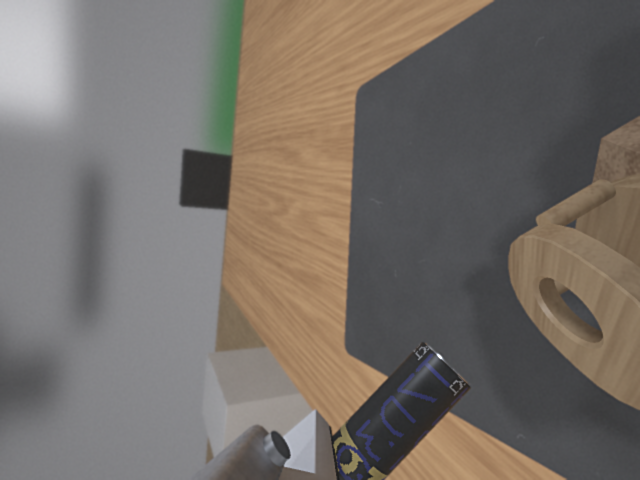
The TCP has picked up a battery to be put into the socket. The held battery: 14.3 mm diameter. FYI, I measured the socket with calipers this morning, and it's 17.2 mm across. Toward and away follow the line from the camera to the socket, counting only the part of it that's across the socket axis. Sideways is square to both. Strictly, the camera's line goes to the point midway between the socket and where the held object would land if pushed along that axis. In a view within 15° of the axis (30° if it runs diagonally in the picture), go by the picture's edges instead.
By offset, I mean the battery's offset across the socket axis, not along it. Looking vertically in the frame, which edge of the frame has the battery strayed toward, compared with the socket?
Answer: The top edge

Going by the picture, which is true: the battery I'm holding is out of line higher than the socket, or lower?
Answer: higher

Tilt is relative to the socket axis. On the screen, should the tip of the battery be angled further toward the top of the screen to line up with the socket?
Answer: No

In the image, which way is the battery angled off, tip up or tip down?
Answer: Tip up

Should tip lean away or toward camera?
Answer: away

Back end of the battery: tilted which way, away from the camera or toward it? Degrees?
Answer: Away from the camera, 8°
